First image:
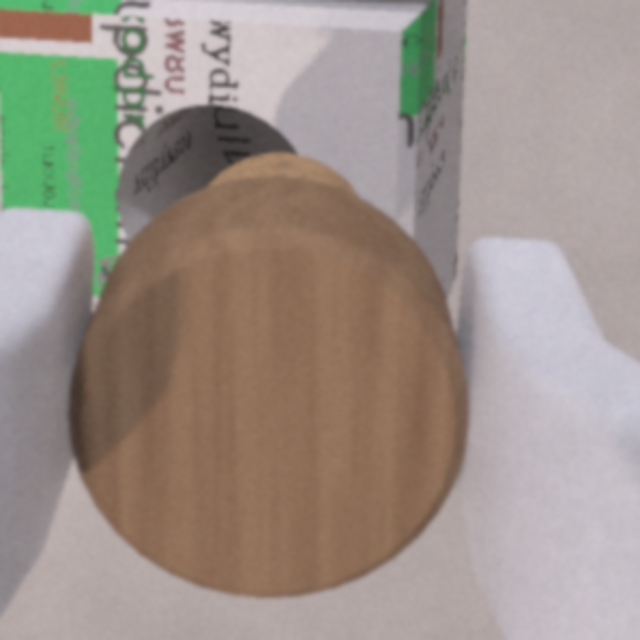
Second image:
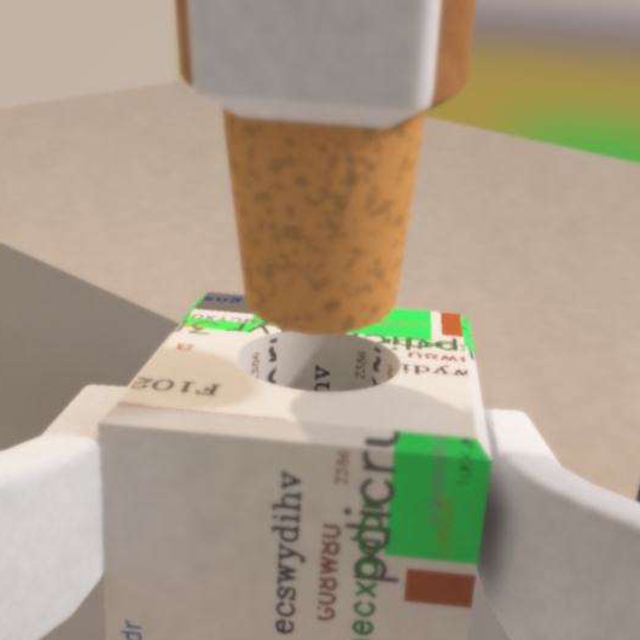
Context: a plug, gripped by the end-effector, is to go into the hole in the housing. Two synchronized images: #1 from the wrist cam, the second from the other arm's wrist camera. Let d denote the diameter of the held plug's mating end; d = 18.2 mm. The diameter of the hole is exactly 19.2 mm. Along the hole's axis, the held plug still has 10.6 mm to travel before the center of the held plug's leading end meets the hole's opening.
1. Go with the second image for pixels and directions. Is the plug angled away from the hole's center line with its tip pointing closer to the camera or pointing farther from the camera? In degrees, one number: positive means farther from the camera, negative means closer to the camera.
12
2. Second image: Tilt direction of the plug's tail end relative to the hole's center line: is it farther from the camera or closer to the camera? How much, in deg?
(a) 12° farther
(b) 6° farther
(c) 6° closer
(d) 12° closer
d
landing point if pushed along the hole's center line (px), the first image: (306, 205)
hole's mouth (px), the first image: (215, 203)
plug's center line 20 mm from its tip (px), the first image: (274, 332)
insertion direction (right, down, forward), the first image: [0.20, -0.19, 0.96]
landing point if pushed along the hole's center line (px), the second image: (315, 388)
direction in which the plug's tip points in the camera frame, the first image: [0.00, -0.21, 0.98]
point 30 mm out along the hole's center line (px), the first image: (106, 318)
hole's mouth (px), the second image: (319, 358)
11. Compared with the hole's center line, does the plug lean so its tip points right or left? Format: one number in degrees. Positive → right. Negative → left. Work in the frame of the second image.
2
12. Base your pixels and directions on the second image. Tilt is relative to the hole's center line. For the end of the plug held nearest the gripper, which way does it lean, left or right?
left
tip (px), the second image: (320, 294)
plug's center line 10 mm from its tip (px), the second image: (322, 204)
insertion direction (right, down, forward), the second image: [-0.07, 0.94, 0.33]
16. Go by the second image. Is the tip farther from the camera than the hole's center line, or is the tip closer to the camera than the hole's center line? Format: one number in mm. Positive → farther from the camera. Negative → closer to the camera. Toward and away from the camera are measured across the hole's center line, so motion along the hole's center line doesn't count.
-8.7
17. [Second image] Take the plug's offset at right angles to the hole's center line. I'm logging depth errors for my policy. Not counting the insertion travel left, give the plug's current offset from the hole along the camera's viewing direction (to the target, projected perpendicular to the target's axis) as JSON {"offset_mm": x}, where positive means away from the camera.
{"offset_mm": -8.7}
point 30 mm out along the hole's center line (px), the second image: (335, 94)
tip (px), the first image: (280, 240)
